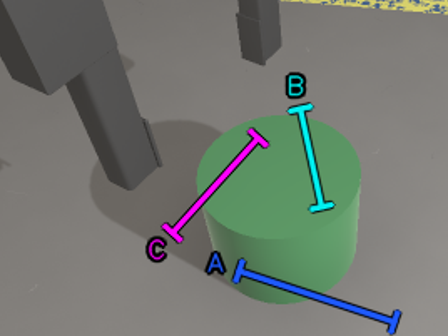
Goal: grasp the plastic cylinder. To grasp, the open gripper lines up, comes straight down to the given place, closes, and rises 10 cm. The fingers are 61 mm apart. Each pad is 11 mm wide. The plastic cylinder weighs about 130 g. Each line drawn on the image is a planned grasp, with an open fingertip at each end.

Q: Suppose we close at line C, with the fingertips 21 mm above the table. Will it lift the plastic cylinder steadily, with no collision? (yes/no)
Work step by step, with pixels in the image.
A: Open fingertips: (172, 232) and (258, 138)
Way in: clear.
The fingers overlap it by 25 mm from their tips.
They meet a corner or a slope.
That's too steep for friction to hold.
Answer: no
